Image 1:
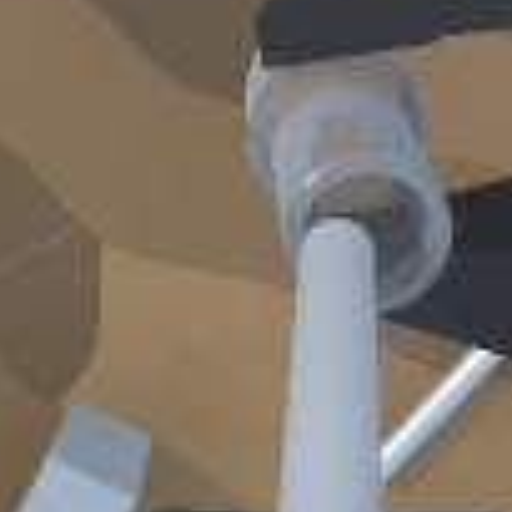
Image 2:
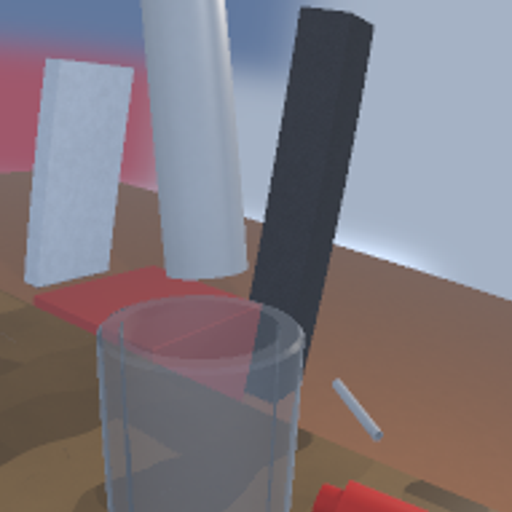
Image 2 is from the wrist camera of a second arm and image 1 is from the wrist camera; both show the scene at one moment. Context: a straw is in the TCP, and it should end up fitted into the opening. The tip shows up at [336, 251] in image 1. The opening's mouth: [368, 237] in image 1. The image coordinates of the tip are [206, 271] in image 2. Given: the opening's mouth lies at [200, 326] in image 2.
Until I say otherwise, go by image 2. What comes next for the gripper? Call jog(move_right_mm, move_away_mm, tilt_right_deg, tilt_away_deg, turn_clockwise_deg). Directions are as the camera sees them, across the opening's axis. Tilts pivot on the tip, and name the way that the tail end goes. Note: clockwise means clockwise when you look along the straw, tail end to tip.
jog(-0.5, -3.6, 5, -6, 0)
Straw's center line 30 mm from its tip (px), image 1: [332, 419]
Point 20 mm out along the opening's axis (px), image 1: [390, 312]
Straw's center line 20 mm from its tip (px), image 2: [187, 47]
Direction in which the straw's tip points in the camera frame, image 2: [0.09, 0.97, 0.21]
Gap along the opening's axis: 4 mm
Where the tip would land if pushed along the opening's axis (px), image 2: [206, 312]
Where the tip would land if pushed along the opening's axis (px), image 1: [334, 238]

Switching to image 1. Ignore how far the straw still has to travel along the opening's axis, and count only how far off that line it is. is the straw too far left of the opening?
yes

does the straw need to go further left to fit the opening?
no
